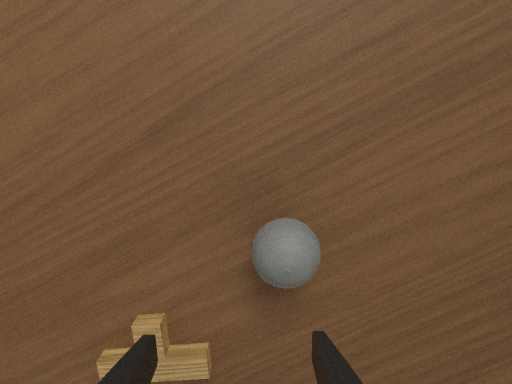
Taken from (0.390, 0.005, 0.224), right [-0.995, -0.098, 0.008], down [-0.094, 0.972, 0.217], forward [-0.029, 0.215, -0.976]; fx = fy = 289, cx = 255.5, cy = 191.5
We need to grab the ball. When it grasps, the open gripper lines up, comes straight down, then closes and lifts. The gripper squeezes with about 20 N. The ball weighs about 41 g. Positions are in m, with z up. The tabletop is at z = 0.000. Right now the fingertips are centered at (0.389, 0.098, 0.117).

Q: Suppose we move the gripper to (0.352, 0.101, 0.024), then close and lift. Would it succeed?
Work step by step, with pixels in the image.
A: Open fingertips: (247, 263) and (336, 262)
Their height above the table: 0.024 m
Way in: clear.
The fingers overlap it by 0.027 m from their tips.
Width at the pads: 0.050 m
Once gripped, the pads press on it about 10° from head-on.
Weight: about 41 g
Center of mass: (285, 252), 0.009 m horizontally from the middle of where it's gripped
The pads can hold that.
Answer: Yes.
